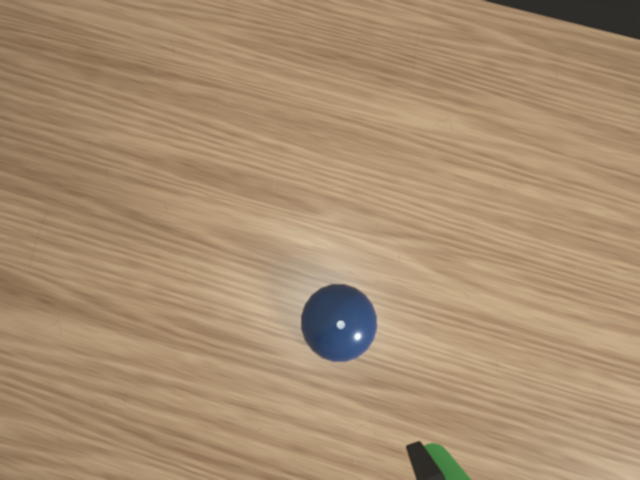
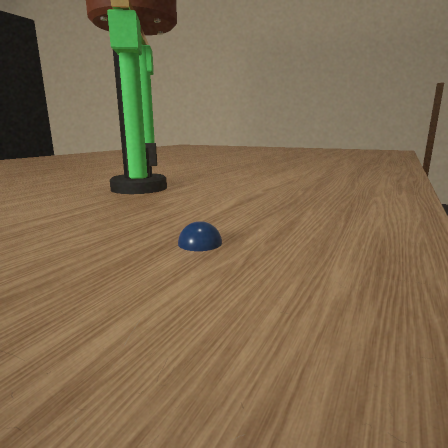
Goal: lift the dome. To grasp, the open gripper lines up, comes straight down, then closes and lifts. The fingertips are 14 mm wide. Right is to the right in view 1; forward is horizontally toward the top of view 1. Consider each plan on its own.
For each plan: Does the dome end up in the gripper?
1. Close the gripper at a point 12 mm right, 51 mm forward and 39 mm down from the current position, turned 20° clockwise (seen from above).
No.
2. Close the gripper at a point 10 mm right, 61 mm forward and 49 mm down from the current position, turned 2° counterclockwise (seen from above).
No.
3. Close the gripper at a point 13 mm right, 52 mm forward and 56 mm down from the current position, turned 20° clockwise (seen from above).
Yes.
